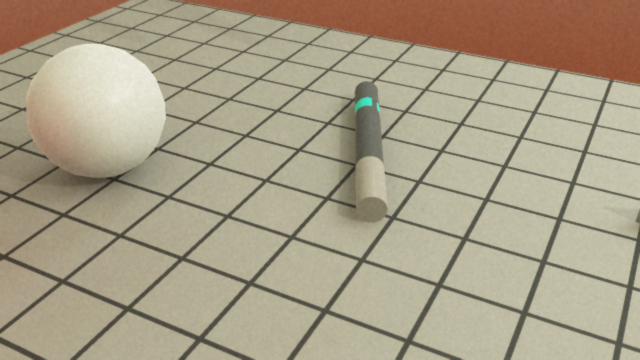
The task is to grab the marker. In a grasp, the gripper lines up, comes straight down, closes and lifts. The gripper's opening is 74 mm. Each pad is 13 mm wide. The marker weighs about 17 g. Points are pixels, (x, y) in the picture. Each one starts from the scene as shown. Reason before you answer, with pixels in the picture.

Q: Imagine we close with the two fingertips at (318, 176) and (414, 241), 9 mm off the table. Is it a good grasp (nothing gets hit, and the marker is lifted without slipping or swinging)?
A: Way in: clear.
The fingers overlap it by 7 mm from their tips.
They meet a corner or a slope.
That's too steep for friction to hold.
Answer: No.

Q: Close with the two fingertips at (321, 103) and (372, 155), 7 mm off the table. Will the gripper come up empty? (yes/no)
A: Way in: a finger hits the marker at (369, 142).
Answer: yes

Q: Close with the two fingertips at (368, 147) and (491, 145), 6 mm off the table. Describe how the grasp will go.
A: Way in: a finger hits the marker at (369, 137).
Answer: A finger hits the marker on the way in.

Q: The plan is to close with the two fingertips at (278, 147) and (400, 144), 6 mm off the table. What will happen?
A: Way in: clear.
The fingers overlap it by 10 mm from their tips.
Width at the pads: 15 mm
Once gripped, the pads press on it head-on.
Weight: about 17 g
Center of mass: (368, 142), 1 mm horizontally from the middle of where it's gripped
The pads can hold that.
Answer: It's held firmly, and lifts cleanly.

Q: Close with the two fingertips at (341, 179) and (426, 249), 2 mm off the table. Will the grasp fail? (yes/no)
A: Way in: clear.
The fingers overlap it by 14 mm from their tips.
They only catch its edge, so the first finger pushes it aside.
Answer: yes
